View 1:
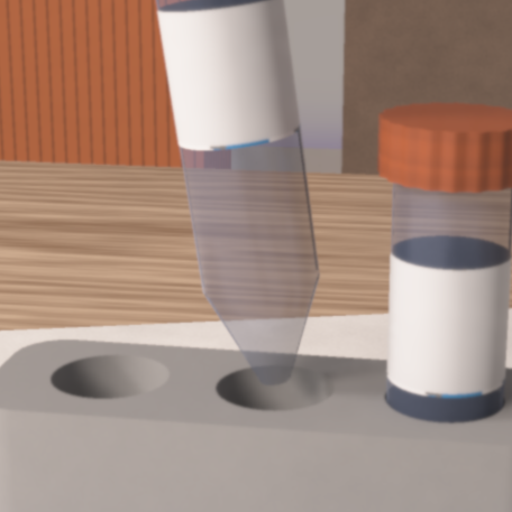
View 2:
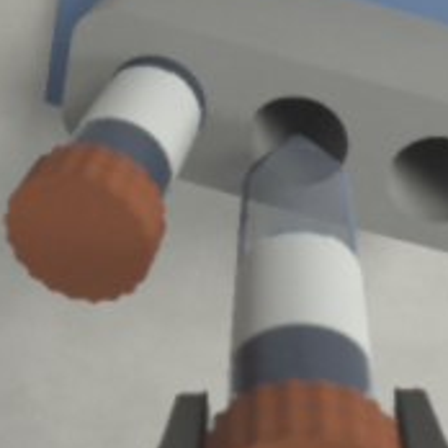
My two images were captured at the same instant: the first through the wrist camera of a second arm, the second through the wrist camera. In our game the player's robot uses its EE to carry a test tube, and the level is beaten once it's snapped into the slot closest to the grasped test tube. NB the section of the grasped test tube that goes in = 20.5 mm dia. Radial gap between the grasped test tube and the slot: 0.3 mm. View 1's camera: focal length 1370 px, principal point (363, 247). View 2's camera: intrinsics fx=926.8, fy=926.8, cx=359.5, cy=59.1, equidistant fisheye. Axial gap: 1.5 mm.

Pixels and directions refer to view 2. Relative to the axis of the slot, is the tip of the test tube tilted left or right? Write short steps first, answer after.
Tip at (295, 145)
50 mm back along its center line: (298, 301)
If it were straight, that would be at (254, 298)
The difference has a component of 43.1 px right
At about 6.34 px/mm, that's 43.1 / 6.34 = 6.8 mm
Its tail end leans asin(6.8 / 50) = 8° that way, so its tip points left
Final answer: left
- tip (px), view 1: (275, 379)
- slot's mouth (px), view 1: (275, 387)
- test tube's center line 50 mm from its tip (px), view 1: (235, 104)
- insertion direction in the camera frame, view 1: [-0.02, 0.96, 0.29]
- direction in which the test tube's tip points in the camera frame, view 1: [0.12, 0.95, 0.29]
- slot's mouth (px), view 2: (297, 142)
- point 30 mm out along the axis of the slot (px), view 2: (275, 223)
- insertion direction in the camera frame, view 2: [0.07, -0.40, 0.91]
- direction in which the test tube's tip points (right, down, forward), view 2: [-0.07, -0.41, 0.91]
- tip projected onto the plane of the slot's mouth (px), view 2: (296, 142)
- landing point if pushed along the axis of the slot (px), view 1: (275, 387)

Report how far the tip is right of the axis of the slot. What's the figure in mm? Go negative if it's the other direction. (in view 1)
0.1
